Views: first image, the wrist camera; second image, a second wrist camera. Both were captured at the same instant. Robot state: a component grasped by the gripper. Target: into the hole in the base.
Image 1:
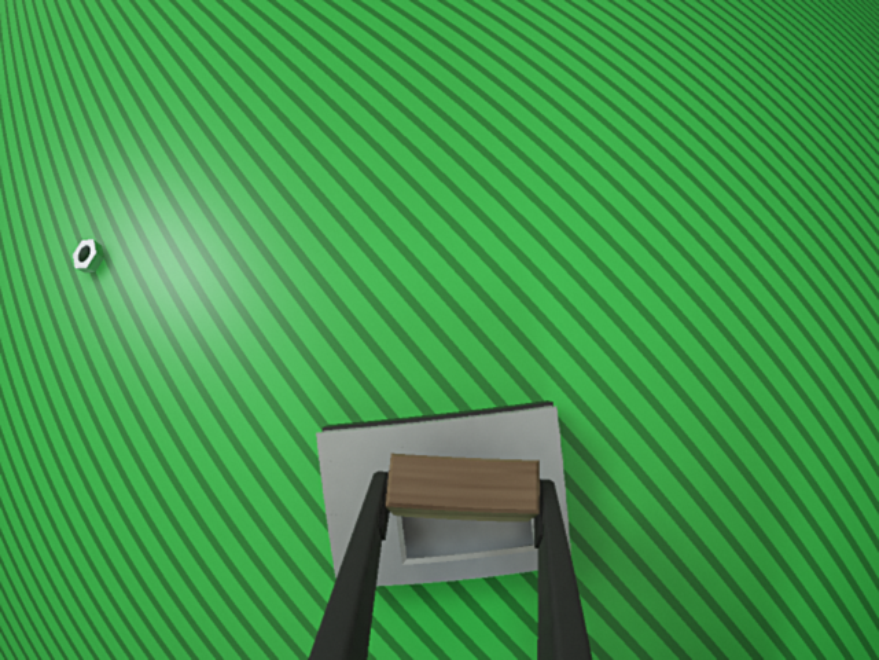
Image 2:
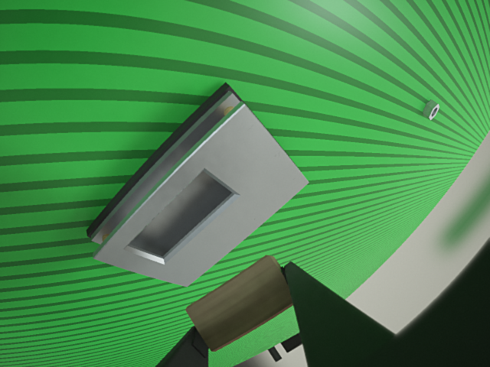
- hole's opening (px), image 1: [467, 527]
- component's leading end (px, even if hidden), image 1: [462, 496]
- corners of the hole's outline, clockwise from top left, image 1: [399, 505], [529, 490], [534, 546], [406, 560]
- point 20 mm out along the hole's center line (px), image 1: [467, 543]
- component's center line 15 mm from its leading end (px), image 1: [463, 487]
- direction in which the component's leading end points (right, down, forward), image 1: [0.02, 0.48, 0.88]
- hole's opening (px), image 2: [181, 222]
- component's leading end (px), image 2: [229, 281]
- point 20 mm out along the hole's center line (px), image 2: [196, 260]
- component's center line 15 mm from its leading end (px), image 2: [249, 312]
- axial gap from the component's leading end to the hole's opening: 26.4 mm
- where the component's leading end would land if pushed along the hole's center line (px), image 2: [206, 235]
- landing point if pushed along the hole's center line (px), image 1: [461, 482]

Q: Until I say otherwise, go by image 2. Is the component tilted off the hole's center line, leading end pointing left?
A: yes

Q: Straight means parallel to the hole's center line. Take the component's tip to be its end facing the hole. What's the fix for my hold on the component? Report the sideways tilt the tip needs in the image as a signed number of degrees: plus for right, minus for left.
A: 6.5°

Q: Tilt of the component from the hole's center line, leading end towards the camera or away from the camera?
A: towards

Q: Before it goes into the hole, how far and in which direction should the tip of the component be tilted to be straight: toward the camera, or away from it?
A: 20.0° away from the camera

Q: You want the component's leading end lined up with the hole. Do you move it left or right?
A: left

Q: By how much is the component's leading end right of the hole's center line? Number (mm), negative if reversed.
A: 8.1

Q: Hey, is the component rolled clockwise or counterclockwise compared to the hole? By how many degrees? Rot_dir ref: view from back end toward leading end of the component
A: 9.4 degrees clockwise

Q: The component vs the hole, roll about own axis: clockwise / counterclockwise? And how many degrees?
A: 9.4 degrees clockwise

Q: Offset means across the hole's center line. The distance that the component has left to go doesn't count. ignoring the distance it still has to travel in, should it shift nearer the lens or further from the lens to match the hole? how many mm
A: nearer the lens, 14.8 mm
